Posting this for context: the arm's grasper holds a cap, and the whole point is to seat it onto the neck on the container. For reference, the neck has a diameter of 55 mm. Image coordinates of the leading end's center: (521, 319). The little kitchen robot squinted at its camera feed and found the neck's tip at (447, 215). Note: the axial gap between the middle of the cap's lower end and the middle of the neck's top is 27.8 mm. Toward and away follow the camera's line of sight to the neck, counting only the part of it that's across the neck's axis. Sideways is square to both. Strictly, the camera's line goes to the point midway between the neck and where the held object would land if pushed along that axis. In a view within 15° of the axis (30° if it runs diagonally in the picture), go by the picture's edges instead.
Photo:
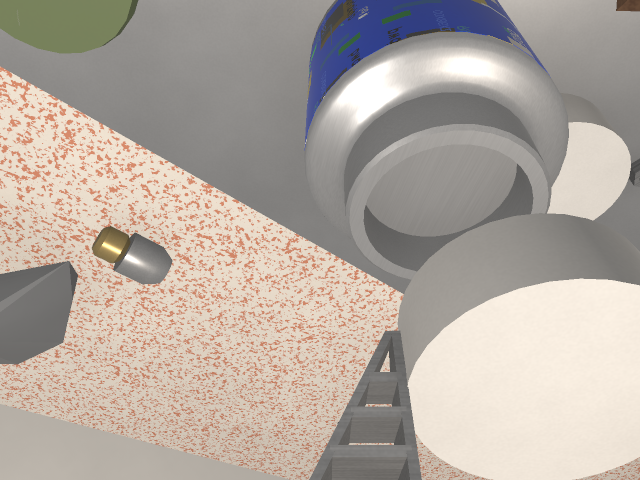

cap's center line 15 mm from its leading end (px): (540, 365)
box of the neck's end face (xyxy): [350, 131, 547, 281]
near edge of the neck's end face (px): (420, 137)
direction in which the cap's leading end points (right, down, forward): [0.04, -0.53, 0.85]
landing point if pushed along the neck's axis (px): (494, 241)
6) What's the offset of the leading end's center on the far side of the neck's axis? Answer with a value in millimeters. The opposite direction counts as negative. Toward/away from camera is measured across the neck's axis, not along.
15
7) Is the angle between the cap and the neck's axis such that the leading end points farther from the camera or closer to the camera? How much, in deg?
11° farther
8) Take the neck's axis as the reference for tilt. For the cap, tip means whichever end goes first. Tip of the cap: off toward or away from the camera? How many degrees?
Away, 11°
